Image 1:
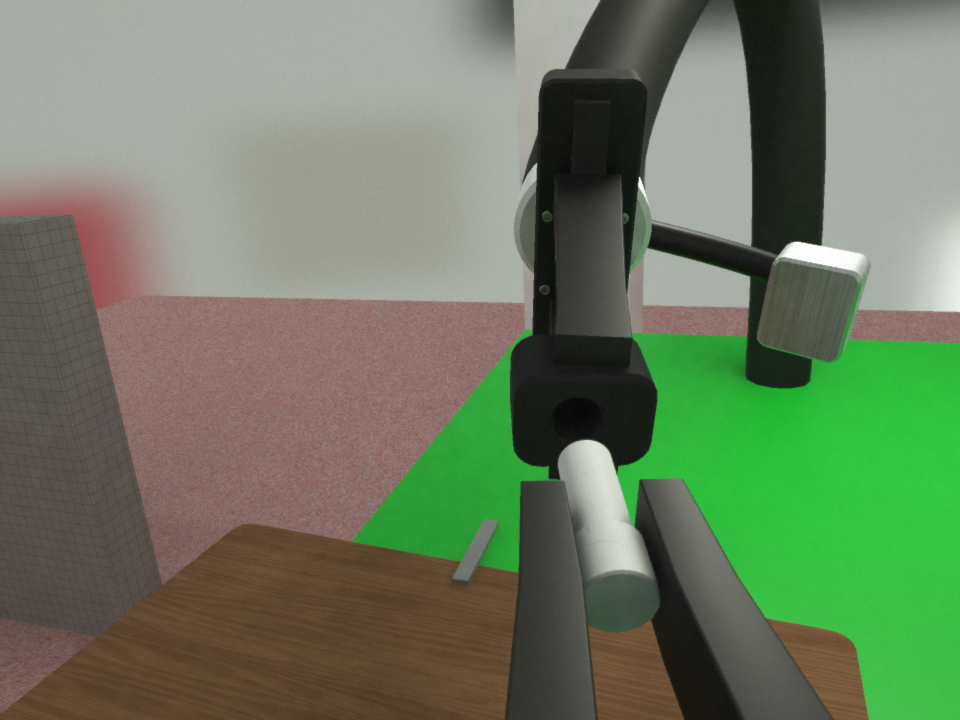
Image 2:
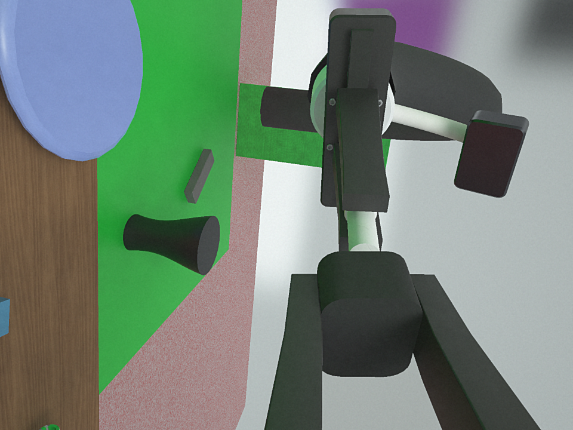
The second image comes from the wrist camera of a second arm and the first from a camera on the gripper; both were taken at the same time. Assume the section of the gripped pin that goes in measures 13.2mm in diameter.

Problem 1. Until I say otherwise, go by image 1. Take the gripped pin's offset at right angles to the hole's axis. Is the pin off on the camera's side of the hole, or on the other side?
the camera's side
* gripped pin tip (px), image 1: (584, 462)
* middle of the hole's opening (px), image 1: (577, 421)
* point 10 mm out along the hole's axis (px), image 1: (582, 444)
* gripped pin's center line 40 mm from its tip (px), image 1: (613, 581)
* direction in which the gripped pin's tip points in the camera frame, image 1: [0.00, -0.44, 0.90]
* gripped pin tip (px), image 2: (364, 255)
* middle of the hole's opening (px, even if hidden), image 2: (360, 292)
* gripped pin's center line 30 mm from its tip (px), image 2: (360, 215)
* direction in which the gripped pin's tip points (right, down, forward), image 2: [-0.09, 0.57, -0.82]
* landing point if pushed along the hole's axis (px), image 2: (373, 295)
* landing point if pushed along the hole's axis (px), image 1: (573, 407)
